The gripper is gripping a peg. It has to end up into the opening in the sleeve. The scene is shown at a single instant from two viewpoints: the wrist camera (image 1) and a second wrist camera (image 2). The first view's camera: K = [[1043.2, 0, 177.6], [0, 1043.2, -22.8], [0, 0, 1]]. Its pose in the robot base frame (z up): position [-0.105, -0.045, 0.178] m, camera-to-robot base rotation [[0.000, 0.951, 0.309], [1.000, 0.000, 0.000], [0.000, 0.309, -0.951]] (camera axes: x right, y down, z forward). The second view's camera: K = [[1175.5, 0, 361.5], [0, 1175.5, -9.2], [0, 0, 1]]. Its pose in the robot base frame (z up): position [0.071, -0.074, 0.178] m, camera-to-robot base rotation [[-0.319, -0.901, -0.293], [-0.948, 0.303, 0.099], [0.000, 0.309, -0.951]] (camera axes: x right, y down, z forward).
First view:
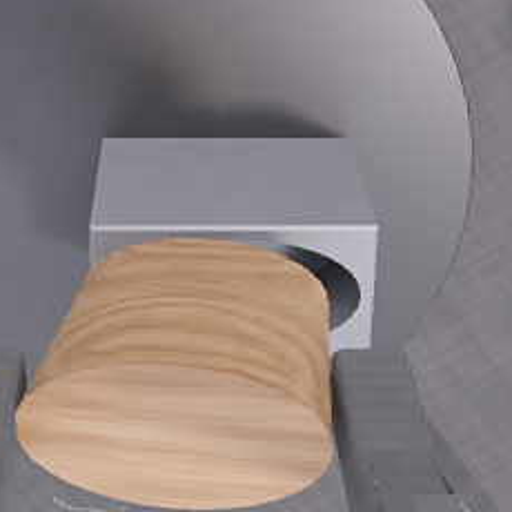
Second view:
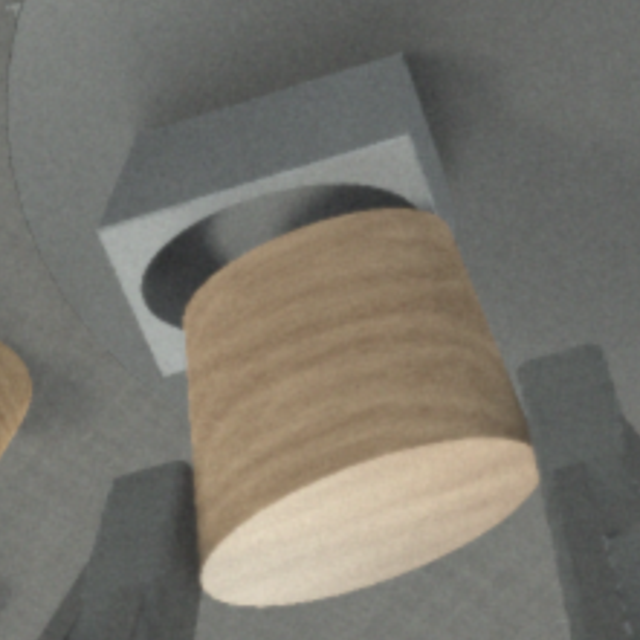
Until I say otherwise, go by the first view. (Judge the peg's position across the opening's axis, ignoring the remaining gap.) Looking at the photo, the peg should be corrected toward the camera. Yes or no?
No

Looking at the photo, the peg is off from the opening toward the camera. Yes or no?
Yes

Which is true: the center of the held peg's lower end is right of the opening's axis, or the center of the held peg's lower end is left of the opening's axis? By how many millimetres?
Left, 4.4 mm

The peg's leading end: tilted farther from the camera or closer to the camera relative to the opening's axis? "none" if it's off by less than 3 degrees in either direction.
Farther

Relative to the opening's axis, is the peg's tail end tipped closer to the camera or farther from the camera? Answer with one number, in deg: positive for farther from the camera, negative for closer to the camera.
-11
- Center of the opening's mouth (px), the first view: [232, 296]
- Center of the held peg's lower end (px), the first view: [204, 294]
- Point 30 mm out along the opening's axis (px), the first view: [244, 433]
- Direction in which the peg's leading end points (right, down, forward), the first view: [0.13, -0.12, 0.98]
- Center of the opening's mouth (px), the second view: [281, 261]
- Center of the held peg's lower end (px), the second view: [318, 278]
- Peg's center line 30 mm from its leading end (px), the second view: [357, 452]
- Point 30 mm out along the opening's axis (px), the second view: [264, 401]
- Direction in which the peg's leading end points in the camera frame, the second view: [-0.18, -0.43, 0.88]
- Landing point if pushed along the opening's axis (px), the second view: [319, 266]
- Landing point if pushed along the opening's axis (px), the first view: [204, 282]

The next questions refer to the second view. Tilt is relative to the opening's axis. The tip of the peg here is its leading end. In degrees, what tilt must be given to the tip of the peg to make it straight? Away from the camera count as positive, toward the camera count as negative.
+7°

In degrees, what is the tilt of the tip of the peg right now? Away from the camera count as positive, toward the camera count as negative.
-7°

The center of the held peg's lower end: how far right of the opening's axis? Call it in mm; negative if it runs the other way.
5.2

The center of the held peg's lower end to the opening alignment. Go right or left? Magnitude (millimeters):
Left, 5.2 mm
